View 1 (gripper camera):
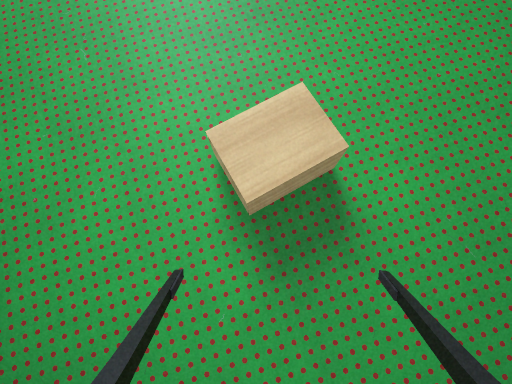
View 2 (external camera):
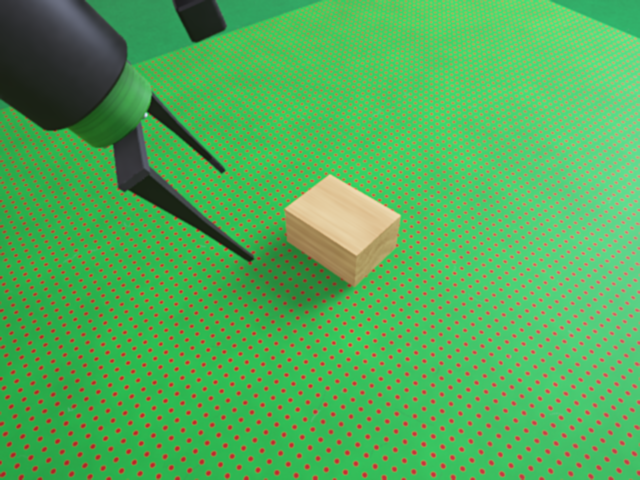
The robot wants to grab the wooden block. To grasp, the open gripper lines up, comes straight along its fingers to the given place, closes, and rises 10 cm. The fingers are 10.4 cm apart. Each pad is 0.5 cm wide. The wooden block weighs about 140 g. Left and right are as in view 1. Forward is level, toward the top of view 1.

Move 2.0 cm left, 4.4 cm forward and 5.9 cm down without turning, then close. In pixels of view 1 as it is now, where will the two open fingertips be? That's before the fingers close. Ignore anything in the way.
(183, 213) and (315, 214)

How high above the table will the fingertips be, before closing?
1.5 cm

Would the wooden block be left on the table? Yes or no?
Yes
